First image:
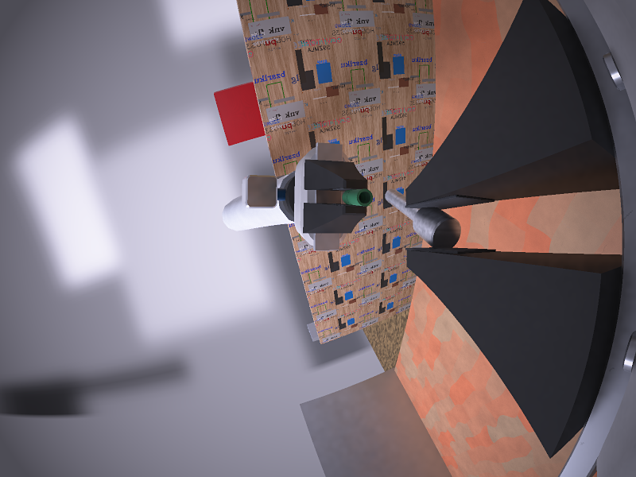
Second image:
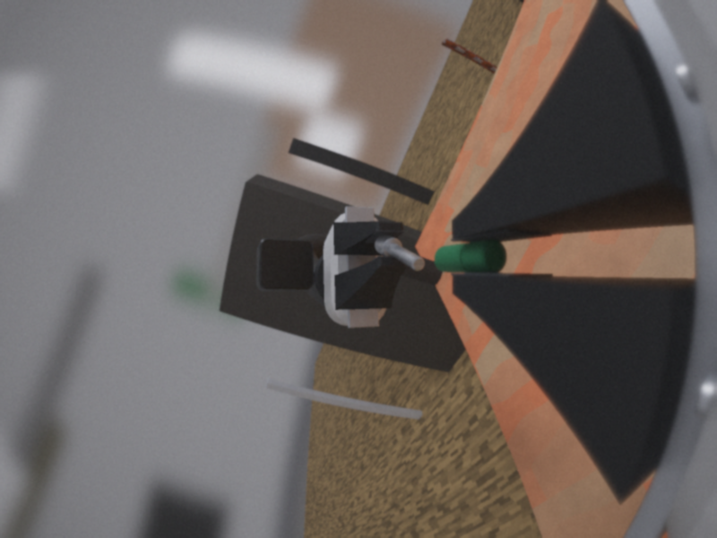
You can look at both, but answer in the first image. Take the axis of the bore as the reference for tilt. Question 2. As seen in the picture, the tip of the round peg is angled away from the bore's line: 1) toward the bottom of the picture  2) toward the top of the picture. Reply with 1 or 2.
2
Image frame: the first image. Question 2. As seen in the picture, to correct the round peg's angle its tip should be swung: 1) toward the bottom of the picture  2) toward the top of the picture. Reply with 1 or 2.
1
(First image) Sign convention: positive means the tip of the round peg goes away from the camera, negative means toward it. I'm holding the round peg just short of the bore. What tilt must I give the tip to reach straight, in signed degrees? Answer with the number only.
-2
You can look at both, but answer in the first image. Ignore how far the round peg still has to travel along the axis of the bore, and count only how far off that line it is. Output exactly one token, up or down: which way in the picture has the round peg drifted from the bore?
up
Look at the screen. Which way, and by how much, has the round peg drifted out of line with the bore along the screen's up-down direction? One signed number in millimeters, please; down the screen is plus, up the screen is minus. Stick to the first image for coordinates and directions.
-1.4 mm
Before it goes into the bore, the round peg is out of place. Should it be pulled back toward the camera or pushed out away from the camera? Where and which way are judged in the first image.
Pulled back
